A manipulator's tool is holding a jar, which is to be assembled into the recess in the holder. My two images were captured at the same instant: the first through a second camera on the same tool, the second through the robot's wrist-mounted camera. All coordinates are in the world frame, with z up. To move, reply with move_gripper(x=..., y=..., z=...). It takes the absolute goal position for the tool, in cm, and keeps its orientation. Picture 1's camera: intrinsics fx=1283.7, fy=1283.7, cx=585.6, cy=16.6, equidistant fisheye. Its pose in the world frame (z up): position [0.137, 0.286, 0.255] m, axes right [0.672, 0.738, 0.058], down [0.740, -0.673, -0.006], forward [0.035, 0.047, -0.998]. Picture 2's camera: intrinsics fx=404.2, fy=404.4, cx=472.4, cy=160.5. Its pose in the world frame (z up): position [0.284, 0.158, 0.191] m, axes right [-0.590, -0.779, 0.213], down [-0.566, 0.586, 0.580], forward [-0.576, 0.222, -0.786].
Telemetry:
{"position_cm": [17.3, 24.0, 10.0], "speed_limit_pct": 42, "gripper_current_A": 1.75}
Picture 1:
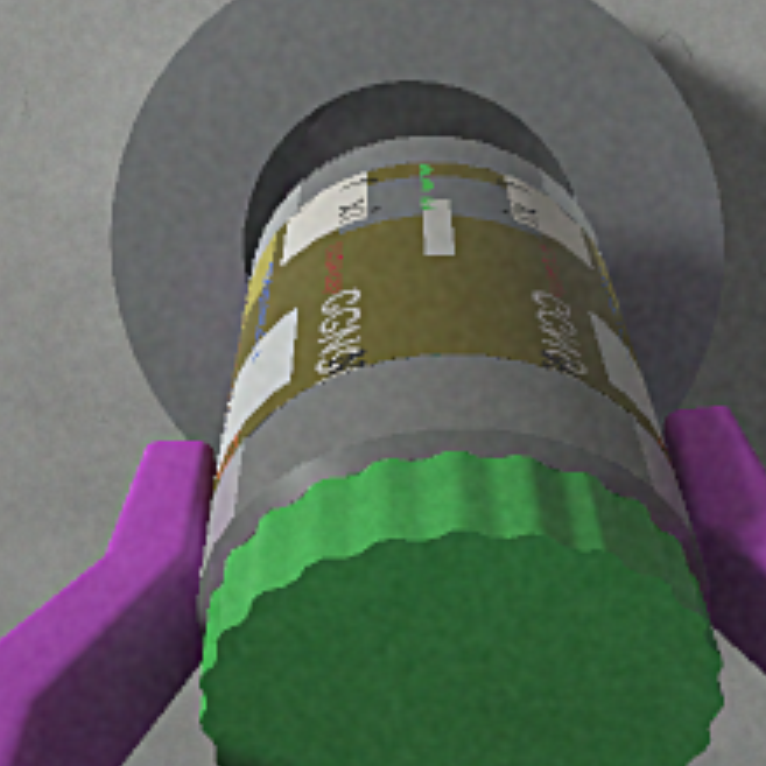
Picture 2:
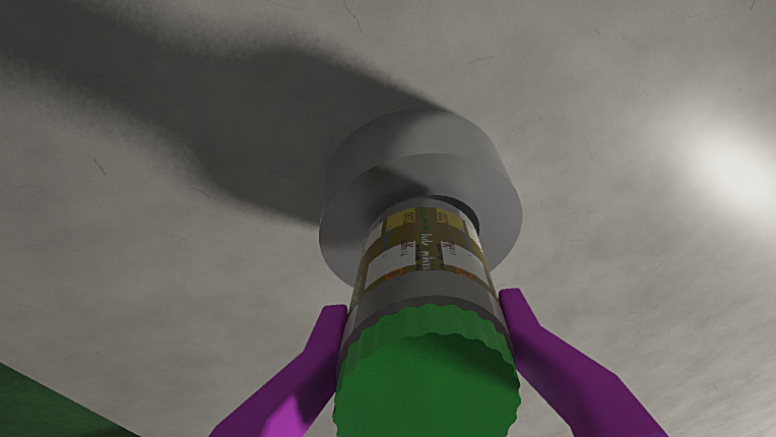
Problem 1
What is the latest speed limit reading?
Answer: 42%

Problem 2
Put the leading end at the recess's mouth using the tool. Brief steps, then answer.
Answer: Now at [17.3, 24.0, 10.0]
Move by [-0.6, 0.0, -1.2]
x: 17.3 - 0.6 = 16.7
y: 24.0 + 0.0 = 24.0
z: 10.0 - 1.2 = 8.8
So: move_gripper(x=16.7, y=24.0, z=8.8)
